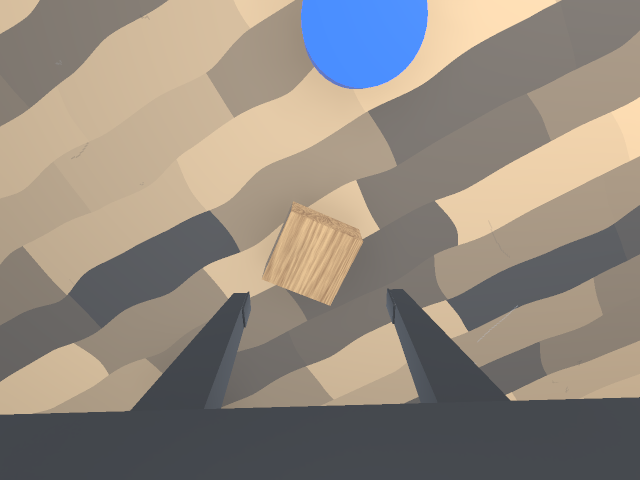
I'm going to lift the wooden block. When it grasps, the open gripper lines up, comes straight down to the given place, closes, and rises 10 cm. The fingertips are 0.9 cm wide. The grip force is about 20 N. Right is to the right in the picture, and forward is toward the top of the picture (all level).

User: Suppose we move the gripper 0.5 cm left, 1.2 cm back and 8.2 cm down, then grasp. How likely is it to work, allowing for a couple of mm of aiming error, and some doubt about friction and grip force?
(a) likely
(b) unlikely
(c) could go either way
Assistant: c

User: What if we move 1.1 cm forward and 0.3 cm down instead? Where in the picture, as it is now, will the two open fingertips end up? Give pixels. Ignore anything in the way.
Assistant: (249, 276) and (386, 272)

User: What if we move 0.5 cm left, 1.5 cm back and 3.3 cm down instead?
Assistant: (253, 295) and (365, 292)
